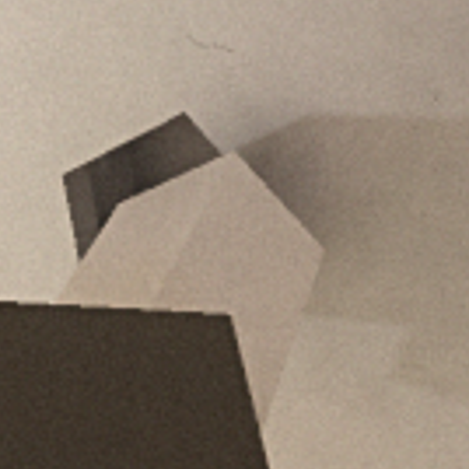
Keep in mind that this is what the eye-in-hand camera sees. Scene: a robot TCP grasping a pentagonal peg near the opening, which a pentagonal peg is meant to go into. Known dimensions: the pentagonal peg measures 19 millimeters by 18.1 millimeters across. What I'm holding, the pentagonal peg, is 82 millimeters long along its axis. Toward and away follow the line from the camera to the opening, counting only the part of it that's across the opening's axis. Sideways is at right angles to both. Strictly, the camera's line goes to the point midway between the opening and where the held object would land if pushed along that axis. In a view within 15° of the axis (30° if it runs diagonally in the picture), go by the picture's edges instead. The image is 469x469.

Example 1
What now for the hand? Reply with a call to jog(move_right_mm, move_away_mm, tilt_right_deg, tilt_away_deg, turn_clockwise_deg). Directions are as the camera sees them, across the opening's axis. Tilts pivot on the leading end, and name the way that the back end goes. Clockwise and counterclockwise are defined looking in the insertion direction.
jog(-5.2, 4.2, -2, -5, 0)
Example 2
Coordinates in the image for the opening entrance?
x=164, y=234
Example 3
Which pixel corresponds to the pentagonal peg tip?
x=216, y=253
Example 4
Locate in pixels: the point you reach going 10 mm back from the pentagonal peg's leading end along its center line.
x=190, y=306
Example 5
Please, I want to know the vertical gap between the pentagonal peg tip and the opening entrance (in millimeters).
6.7
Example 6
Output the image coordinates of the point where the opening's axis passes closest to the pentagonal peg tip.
x=147, y=260
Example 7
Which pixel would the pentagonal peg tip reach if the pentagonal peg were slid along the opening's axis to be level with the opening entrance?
x=230, y=227
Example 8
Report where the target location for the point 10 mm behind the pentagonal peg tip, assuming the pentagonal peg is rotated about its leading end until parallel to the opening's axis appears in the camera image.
x=192, y=297
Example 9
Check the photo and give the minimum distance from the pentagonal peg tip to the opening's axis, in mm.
6.7
